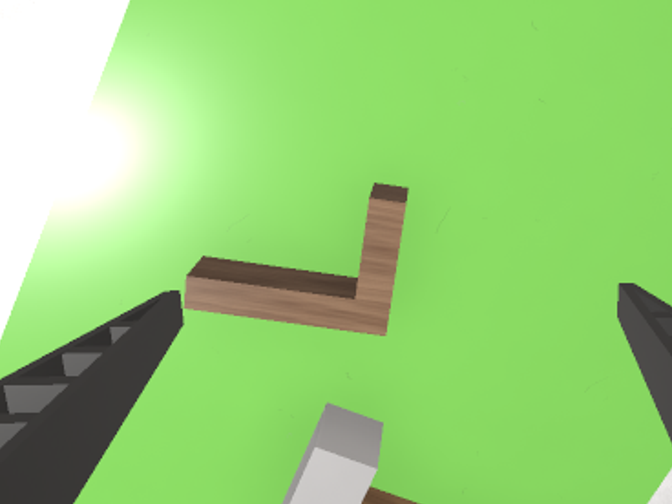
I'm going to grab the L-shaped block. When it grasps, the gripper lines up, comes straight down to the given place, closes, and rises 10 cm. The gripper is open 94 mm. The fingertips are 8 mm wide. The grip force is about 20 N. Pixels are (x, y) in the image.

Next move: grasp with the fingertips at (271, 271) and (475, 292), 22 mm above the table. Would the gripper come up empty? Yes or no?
Yes
